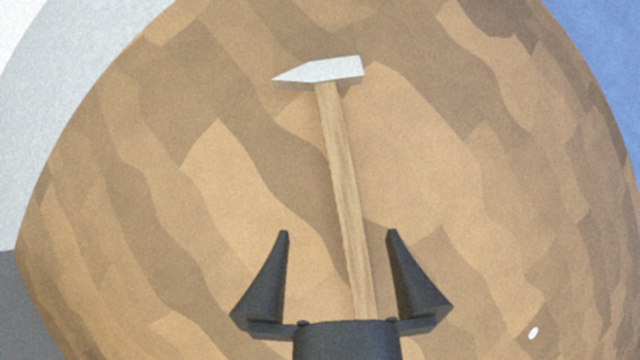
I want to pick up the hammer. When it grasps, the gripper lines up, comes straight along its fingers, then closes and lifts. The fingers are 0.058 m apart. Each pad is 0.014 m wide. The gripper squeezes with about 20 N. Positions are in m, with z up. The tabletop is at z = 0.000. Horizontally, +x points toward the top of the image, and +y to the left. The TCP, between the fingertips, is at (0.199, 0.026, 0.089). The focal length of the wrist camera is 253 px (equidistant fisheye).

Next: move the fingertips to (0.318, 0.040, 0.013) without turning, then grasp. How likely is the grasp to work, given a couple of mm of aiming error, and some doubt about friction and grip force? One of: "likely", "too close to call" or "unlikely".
likely
